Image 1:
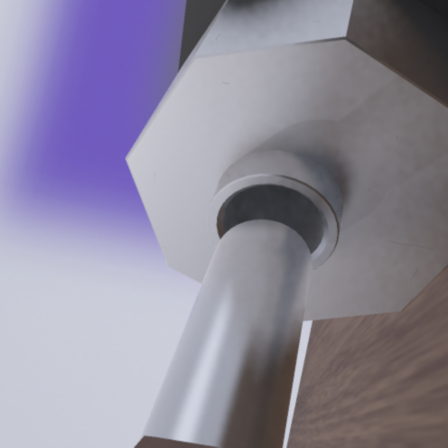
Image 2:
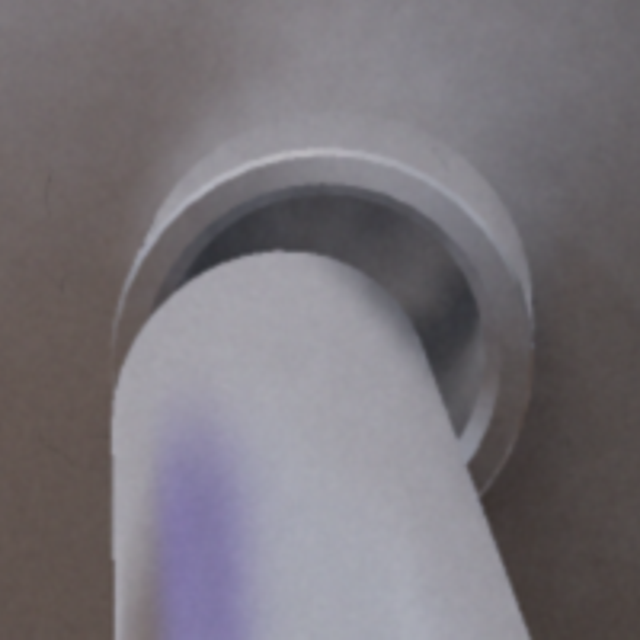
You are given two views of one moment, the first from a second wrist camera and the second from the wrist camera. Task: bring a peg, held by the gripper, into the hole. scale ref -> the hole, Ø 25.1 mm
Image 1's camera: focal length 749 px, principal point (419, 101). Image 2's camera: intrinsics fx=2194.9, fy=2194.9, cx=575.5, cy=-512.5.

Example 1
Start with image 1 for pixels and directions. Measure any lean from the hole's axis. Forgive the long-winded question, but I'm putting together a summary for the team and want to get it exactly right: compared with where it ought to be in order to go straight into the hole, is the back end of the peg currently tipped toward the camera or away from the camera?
Toward

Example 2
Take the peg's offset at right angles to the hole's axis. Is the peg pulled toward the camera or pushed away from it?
pushed
